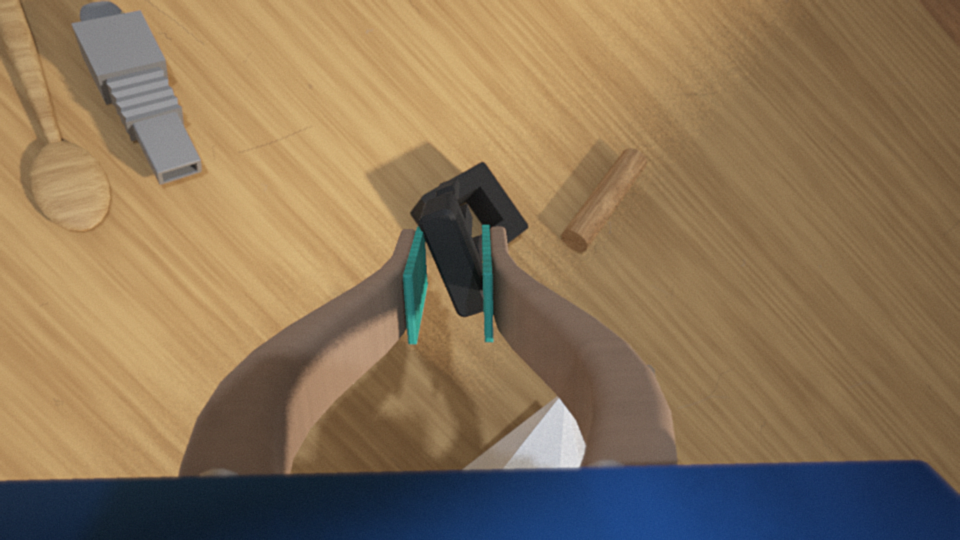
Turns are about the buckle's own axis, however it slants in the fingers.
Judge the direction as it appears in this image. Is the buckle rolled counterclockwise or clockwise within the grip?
Counterclockwise

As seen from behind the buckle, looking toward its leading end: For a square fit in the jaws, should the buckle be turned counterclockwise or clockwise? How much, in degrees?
Clockwise, 19 degrees

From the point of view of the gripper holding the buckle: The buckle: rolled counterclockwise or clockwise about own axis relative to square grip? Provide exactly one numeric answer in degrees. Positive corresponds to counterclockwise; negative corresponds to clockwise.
19
